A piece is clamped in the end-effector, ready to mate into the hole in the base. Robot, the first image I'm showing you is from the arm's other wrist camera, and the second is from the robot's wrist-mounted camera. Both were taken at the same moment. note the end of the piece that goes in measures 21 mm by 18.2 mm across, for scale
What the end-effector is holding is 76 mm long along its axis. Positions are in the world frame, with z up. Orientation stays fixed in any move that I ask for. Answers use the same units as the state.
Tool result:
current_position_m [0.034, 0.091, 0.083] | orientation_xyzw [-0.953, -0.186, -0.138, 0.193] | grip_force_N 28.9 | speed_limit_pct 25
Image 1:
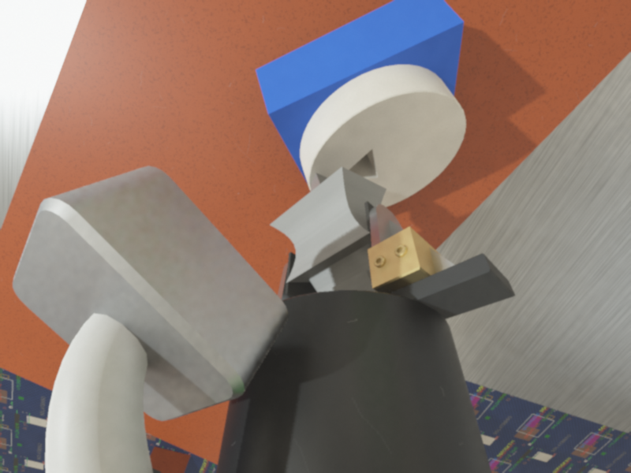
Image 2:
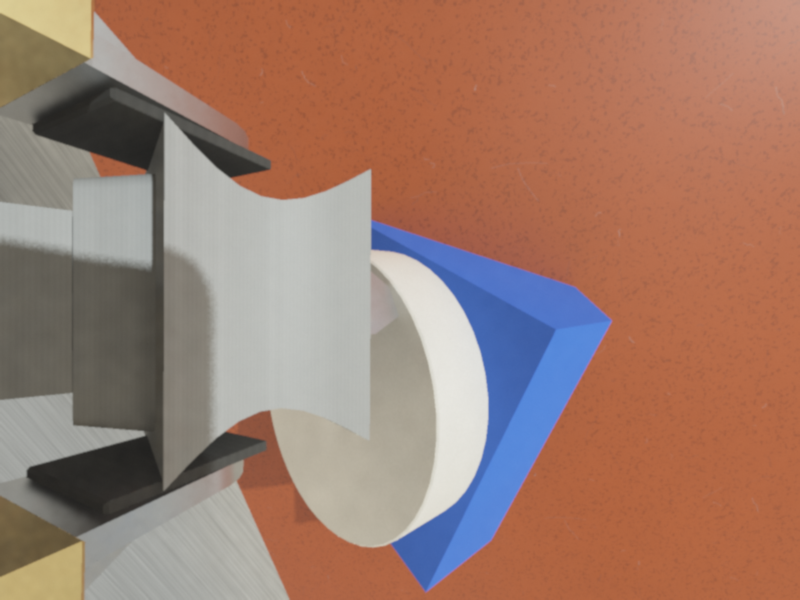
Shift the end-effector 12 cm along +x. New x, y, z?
[0.154, 0.091, 0.083]
